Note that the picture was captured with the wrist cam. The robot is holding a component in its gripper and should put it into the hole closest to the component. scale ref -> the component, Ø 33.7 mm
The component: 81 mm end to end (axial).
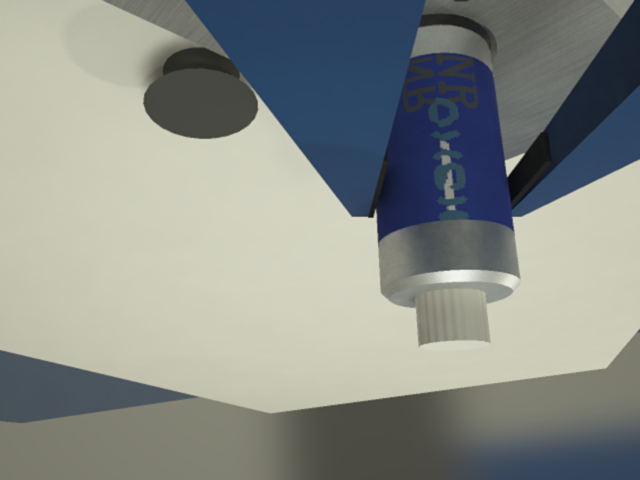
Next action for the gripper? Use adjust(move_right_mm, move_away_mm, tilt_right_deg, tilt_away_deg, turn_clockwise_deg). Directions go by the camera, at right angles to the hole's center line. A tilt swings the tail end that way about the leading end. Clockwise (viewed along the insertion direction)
adjust(-0.5, 2.0, -1, 0, 0)
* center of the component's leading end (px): (428, 59)
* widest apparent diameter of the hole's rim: 129 px
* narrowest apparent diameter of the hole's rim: 75 px
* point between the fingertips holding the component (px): (434, 205)
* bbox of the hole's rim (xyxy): [364, 17, 491, 95]
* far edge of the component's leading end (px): (430, 88)
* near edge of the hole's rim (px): (423, 19)
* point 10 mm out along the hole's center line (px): (428, 90)
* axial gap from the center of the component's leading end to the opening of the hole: 1.2 mm
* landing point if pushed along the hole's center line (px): (427, 56)
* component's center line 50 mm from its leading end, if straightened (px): (441, 225)
